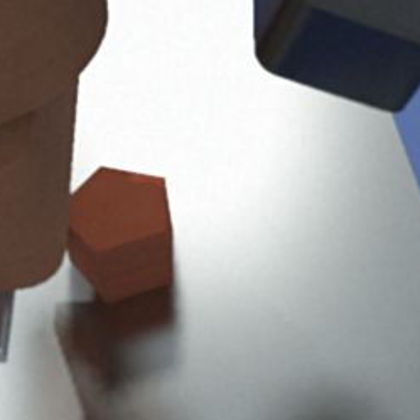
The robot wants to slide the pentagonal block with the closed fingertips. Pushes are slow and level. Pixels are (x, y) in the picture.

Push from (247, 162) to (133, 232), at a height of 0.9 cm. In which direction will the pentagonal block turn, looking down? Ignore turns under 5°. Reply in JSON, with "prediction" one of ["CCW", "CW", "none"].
{"prediction": "none"}
